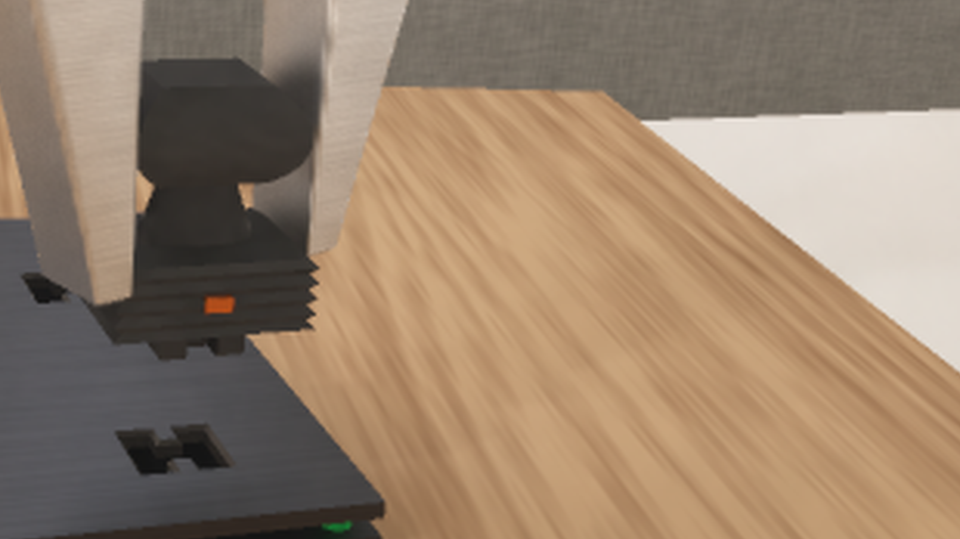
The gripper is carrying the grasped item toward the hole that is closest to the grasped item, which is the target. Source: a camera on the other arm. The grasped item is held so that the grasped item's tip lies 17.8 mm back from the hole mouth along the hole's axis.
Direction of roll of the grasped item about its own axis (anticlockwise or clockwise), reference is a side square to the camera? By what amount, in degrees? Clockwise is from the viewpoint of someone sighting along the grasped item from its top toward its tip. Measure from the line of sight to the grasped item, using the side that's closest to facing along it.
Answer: anticlockwise, 19°
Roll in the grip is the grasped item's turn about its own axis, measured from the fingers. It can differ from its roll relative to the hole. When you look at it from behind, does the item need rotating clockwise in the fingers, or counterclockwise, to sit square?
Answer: counterclockwise
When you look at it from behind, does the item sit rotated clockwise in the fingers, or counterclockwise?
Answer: clockwise
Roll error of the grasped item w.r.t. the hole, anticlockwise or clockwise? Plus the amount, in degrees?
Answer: anticlockwise, 1°
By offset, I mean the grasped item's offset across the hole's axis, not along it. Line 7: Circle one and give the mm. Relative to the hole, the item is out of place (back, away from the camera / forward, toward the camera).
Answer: Back, away from the camera, 1.8 mm
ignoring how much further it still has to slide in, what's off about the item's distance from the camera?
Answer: it's too far
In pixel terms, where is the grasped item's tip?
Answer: (187, 341)
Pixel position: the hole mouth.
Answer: (175, 448)
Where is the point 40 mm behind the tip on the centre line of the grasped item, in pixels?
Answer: (201, 87)
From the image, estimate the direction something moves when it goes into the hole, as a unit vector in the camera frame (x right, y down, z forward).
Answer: [-0.07, 0.90, 0.43]
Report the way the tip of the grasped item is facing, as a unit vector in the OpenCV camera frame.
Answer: [-0.07, 0.90, 0.43]
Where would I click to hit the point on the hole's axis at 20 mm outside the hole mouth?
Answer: (181, 332)
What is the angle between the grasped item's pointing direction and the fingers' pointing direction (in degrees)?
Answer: 0°
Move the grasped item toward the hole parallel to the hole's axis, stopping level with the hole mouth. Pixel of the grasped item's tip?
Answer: (182, 444)
